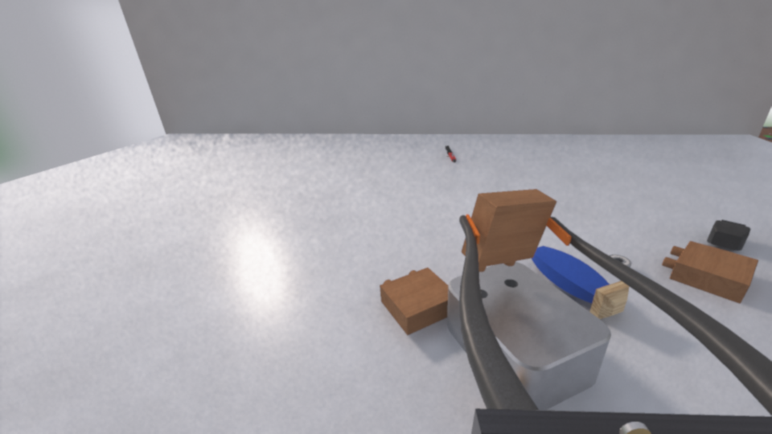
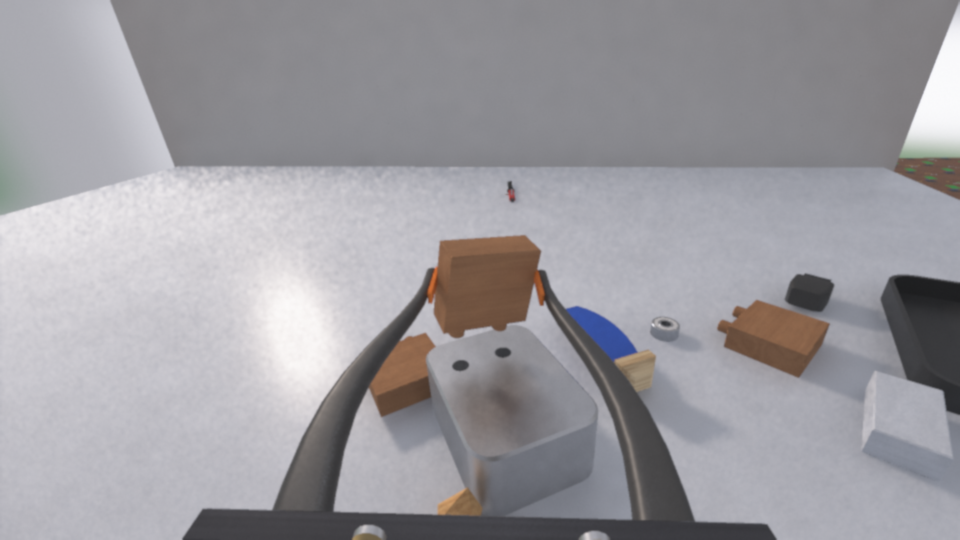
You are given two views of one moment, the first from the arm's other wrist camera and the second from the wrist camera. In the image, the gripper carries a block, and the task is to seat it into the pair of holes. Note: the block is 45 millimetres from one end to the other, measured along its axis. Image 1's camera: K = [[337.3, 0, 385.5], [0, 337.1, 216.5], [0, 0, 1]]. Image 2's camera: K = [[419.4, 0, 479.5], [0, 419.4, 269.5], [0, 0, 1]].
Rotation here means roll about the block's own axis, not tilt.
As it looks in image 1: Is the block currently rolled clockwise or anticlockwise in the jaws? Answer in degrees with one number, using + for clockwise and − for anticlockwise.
-24

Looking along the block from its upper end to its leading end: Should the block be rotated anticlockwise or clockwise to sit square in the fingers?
Clockwise

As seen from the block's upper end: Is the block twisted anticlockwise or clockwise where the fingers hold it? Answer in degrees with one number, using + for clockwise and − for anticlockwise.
-24

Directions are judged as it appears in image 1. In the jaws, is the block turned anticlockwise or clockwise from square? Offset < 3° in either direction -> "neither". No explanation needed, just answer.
Anticlockwise

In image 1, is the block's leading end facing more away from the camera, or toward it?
Away
